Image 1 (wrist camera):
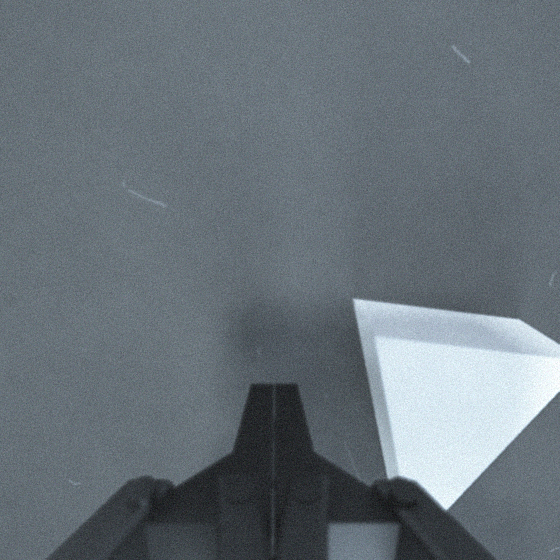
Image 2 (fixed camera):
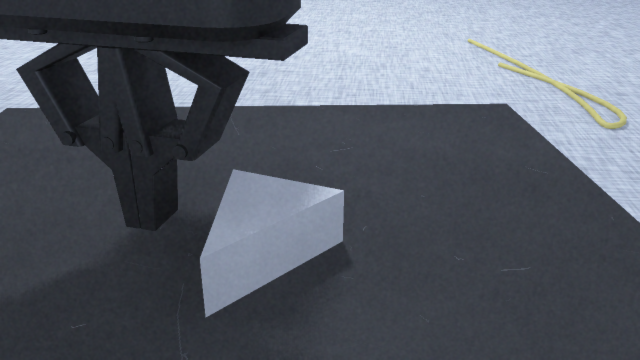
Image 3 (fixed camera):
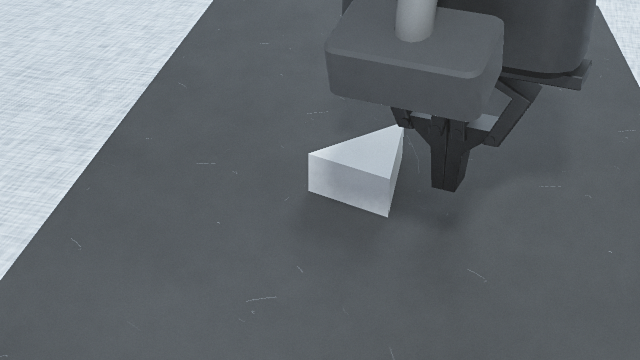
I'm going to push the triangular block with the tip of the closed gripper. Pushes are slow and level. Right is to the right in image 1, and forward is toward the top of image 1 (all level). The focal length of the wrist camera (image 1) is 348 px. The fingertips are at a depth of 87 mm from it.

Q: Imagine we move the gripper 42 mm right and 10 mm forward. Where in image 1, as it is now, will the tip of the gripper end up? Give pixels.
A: (444, 375)

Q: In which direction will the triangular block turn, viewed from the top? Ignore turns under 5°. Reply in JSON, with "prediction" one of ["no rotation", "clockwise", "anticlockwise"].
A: {"prediction": "clockwise"}
